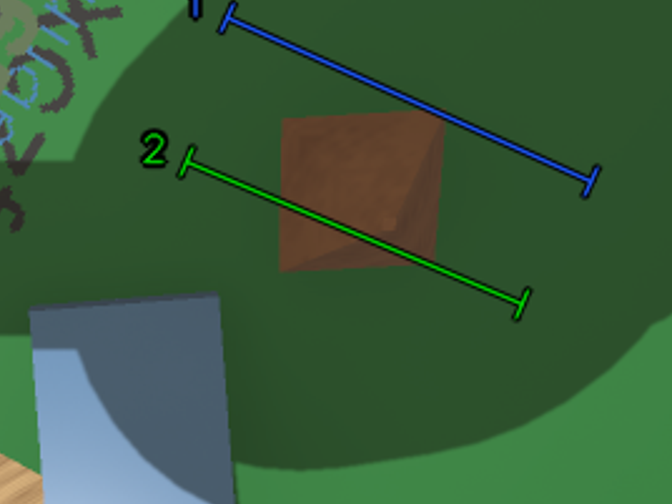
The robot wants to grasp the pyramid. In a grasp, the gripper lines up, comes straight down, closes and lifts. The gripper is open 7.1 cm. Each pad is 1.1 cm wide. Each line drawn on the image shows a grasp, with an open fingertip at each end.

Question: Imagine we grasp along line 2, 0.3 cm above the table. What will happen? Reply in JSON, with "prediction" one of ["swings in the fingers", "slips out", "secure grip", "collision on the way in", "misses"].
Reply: {"prediction": "slips out"}
